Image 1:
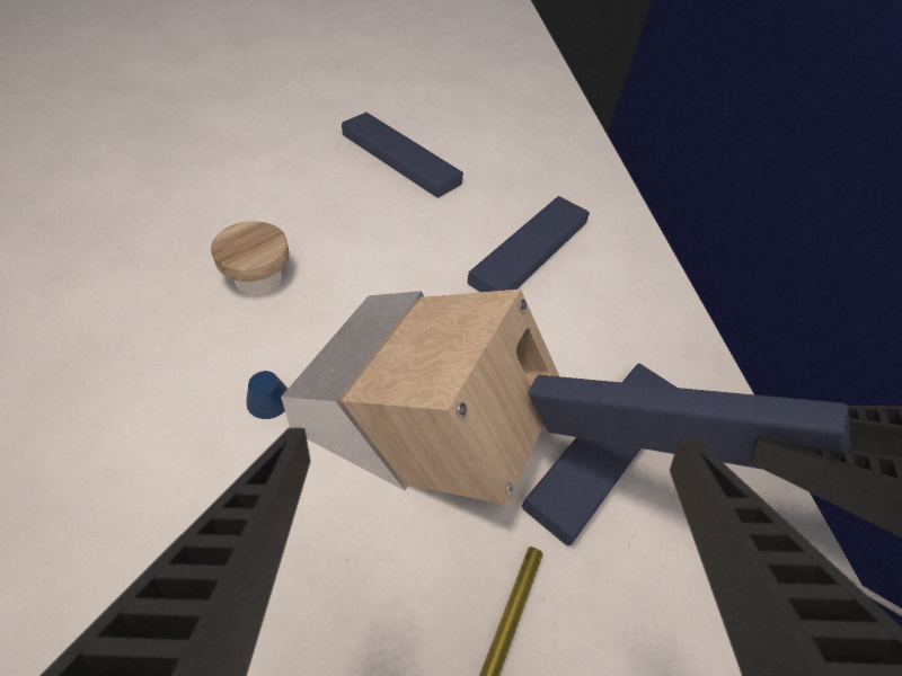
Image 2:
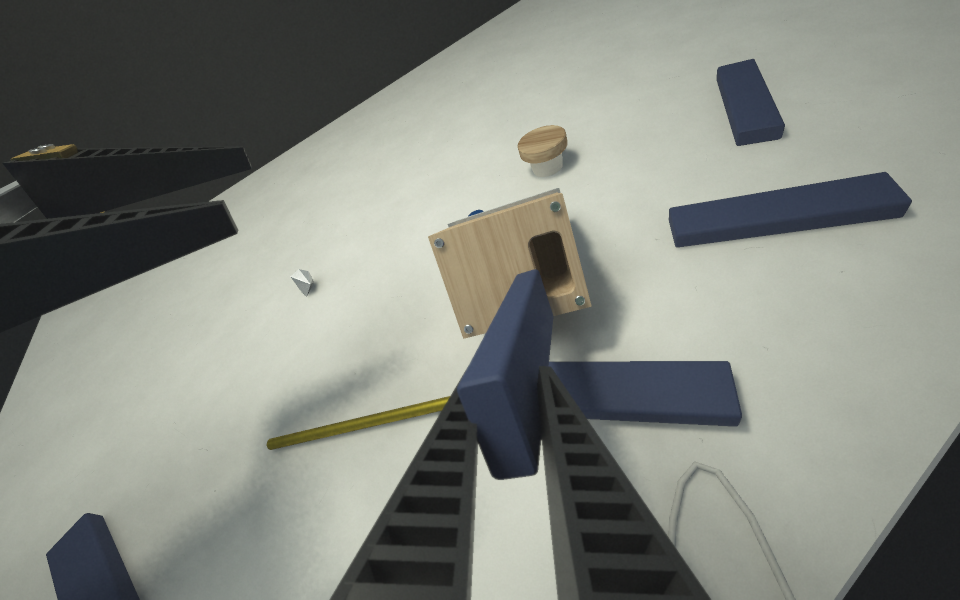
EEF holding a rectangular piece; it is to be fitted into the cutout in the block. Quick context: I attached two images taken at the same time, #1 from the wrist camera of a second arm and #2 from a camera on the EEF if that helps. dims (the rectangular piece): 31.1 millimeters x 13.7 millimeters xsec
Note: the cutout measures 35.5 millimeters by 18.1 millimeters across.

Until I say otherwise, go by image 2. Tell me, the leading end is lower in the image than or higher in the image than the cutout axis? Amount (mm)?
17.4 mm lower
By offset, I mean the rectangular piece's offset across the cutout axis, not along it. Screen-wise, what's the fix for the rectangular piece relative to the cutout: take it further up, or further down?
Take it further up on the screen.
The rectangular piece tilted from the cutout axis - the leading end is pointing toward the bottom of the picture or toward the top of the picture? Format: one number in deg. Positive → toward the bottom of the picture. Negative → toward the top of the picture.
-1
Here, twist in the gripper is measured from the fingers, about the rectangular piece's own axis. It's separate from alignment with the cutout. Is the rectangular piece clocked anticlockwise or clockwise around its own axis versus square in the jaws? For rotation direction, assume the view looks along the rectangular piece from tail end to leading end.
Anticlockwise
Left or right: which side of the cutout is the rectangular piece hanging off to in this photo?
left
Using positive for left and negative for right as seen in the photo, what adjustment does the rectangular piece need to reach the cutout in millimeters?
-8.8 mm
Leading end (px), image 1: [542, 403]
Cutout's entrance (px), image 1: [534, 364]
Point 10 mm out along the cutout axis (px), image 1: [552, 364]
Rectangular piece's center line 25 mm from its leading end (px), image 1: [588, 410]
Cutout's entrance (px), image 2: [551, 265]
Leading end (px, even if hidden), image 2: [534, 296]
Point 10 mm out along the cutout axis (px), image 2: [552, 268]
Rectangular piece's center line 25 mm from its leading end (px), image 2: [530, 311]
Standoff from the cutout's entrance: 4.7 mm
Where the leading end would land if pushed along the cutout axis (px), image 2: [534, 294]
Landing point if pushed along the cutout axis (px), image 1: [534, 403]
